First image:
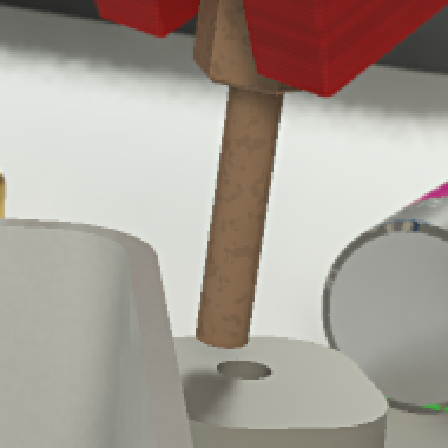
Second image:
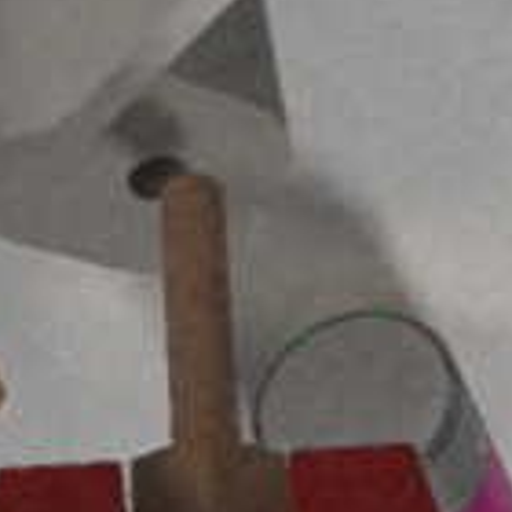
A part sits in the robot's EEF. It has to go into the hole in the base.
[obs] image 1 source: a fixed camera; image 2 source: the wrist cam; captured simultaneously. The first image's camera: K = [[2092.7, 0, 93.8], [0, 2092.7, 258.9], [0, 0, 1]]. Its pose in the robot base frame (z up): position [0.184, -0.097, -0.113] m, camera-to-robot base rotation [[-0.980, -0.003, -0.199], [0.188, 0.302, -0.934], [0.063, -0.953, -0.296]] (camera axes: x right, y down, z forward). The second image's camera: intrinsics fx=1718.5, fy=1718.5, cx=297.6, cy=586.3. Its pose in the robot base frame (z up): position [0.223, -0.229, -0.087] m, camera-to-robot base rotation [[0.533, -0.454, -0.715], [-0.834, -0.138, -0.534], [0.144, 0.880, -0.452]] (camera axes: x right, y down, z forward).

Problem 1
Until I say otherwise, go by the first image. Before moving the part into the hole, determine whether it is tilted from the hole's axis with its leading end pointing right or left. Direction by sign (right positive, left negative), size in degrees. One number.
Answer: -3

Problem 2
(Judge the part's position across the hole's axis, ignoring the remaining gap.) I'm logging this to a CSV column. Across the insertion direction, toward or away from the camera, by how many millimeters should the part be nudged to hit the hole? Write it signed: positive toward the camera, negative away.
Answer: 0.8

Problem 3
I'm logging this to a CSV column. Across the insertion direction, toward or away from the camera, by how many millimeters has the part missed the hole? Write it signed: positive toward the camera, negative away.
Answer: -0.8

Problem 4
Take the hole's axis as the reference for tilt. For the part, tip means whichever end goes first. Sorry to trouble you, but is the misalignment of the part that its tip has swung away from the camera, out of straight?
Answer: Yes

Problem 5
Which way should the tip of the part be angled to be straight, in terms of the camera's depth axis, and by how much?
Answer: Toward the camera, 3°
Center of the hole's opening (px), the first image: (244, 369)
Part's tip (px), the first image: (221, 337)
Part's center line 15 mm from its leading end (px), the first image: (240, 202)
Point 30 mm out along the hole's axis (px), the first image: (269, 88)
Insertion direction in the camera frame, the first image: [-0.06, 0.95, 0.30]
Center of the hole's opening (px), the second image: (160, 179)
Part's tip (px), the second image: (192, 194)
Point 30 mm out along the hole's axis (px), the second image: (200, 472)
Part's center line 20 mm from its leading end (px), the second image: (203, 388)
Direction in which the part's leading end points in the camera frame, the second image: [-0.07, -0.88, 0.46]
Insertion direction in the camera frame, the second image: [-0.14, -0.88, 0.45]
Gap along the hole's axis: 3.0 mm
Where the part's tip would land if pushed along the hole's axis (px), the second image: (188, 167)
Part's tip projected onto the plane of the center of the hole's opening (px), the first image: (219, 364)

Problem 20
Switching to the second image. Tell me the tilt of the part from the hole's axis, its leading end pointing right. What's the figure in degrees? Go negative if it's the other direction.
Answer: 4

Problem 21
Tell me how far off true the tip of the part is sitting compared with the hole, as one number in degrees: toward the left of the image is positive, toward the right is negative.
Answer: -4°
